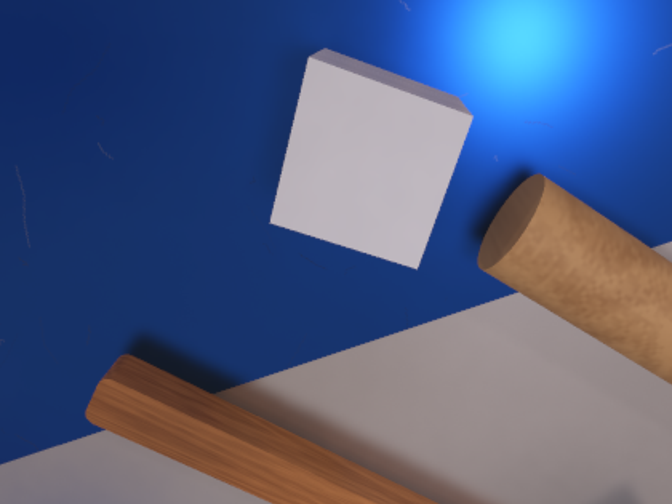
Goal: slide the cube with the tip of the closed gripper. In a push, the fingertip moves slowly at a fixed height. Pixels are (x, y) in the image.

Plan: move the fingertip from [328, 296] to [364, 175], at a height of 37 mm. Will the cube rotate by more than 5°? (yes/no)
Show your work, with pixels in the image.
In the image, it goes mostly up.
The center of mass is at [369, 155]. Projected to the push's height, it's at [368, 165].
The push's line passes through the center of mass.
Pushing up, through the center of mass, slides it with almost no turn.
Answer: no
